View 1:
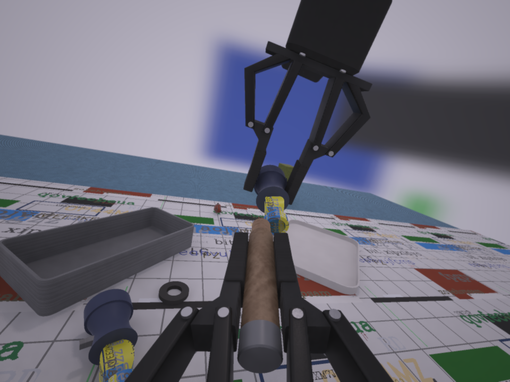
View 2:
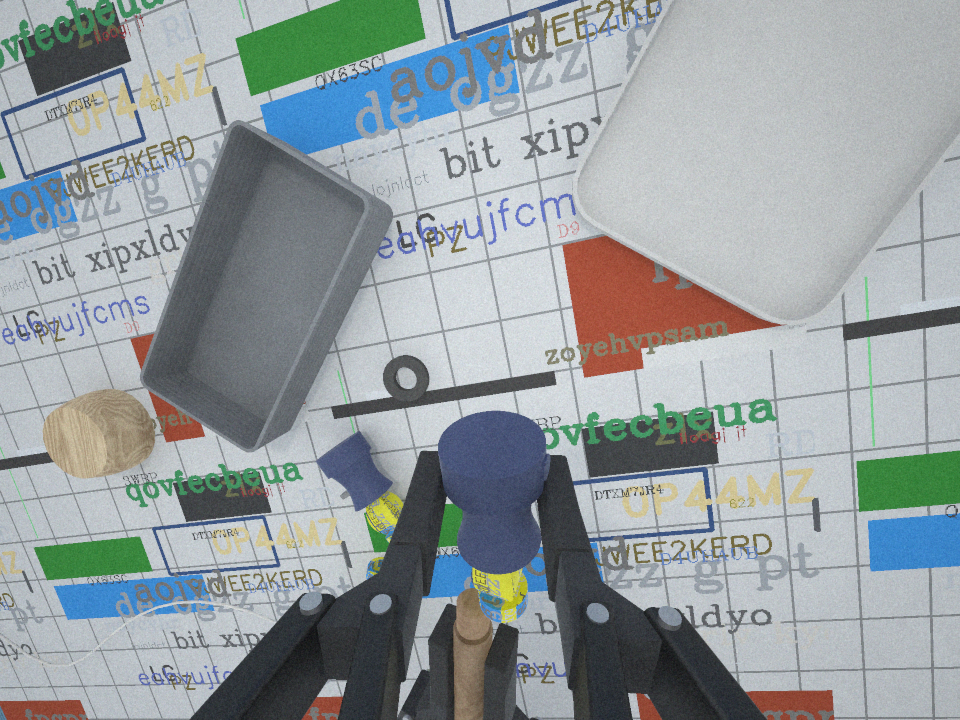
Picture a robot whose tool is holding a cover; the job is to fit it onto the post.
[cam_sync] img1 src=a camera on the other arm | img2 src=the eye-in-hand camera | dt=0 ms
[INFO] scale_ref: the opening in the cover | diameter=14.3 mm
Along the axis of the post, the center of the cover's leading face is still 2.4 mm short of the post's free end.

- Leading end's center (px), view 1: (276, 226)
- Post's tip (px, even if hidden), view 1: (261, 224)
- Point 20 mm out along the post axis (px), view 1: (261, 212)
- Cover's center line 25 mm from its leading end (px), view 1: (273, 208)
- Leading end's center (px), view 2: (503, 598)
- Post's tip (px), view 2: (473, 599)
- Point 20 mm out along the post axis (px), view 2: (473, 562)
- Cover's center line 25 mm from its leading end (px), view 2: (500, 557)
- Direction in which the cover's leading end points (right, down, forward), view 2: [0.07, 0.89, 0.46]
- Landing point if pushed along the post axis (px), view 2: (503, 602)
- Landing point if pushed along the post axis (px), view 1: (276, 228)

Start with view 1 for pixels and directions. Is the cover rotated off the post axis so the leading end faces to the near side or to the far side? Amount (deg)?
7° to the far side

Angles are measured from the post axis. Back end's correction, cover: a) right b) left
a

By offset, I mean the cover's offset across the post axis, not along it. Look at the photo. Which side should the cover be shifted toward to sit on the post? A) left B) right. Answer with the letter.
A

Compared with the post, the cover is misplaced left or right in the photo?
Right

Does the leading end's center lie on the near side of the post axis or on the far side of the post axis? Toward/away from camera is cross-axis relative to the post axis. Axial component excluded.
Far side

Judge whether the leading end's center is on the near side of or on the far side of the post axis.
Far side

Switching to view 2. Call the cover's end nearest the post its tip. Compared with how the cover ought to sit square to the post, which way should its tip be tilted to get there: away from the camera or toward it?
Toward it

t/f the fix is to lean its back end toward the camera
false
